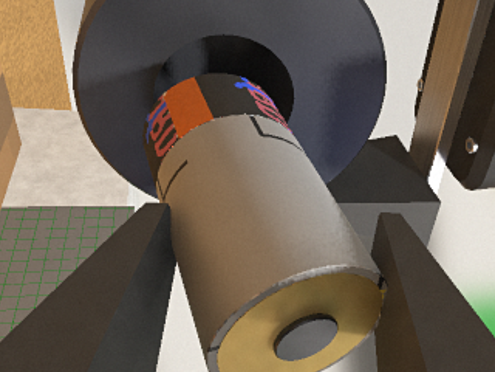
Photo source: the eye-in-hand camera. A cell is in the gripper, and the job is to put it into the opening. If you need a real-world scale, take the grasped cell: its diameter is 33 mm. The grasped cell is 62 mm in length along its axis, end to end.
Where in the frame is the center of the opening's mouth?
(226, 101)
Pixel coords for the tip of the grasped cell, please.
(213, 134)
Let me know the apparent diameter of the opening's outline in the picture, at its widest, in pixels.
141 px
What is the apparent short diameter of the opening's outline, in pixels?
123 px
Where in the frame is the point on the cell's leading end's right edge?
(277, 118)
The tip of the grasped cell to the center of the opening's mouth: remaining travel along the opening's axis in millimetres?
9 mm
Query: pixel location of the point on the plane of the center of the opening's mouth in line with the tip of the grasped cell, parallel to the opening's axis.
(210, 116)
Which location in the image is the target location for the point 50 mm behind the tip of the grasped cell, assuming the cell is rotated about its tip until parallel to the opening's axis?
(241, 291)
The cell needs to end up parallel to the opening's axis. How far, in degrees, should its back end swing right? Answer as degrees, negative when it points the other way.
-8
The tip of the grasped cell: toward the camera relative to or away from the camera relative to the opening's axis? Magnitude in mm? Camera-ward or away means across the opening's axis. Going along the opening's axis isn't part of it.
away, 3 mm
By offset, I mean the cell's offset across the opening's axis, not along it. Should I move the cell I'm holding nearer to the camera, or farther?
I should move it nearer.
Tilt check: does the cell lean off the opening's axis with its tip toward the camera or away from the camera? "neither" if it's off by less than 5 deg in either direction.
neither
